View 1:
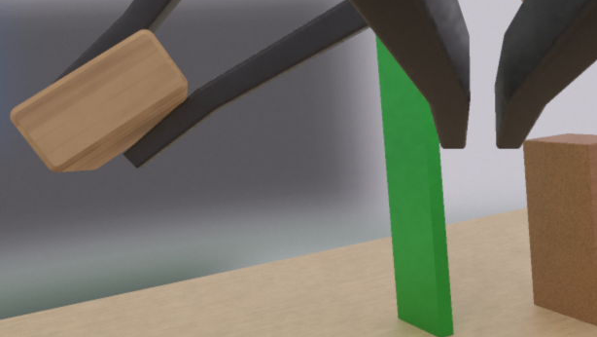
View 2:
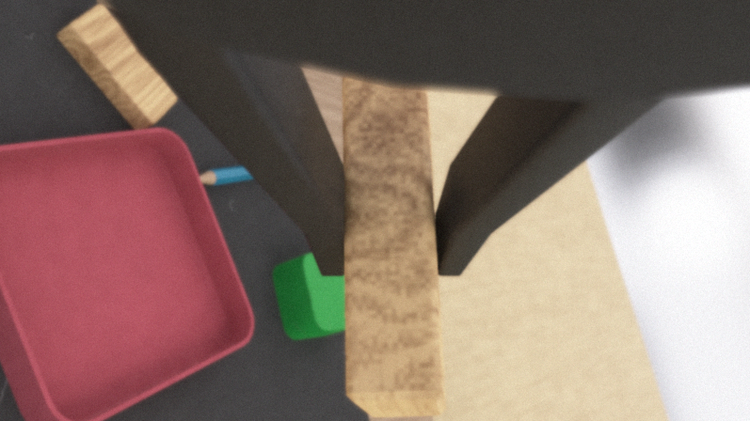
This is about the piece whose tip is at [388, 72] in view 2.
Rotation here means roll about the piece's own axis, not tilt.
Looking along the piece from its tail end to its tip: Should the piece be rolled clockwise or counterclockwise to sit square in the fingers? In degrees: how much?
8 degrees clockwise
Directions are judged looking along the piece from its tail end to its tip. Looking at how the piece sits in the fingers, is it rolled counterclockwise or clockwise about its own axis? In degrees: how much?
8 degrees counterclockwise
